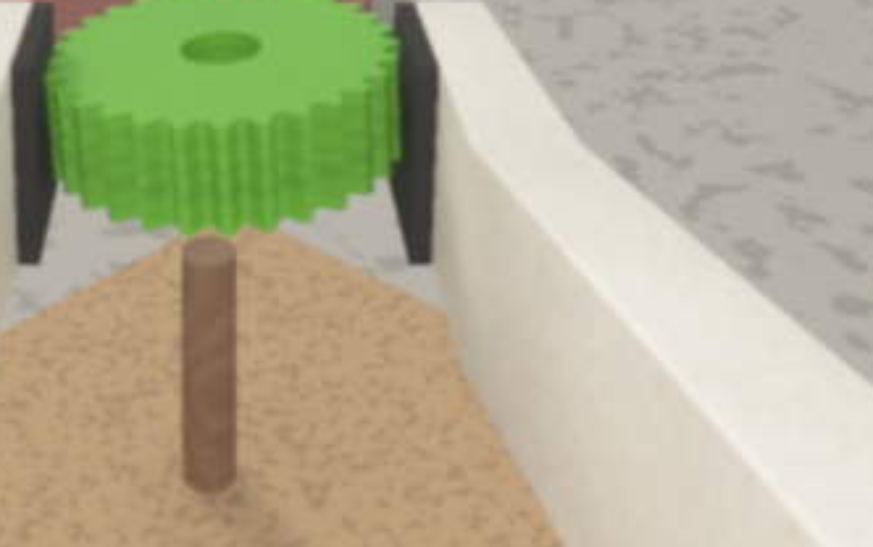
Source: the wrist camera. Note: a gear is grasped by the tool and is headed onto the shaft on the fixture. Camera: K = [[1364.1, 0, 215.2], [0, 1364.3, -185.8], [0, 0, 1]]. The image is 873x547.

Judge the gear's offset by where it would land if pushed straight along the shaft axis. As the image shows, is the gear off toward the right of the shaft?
Yes

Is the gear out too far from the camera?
No

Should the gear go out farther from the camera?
Yes

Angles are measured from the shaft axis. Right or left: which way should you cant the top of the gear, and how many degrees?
Right, 3 degrees
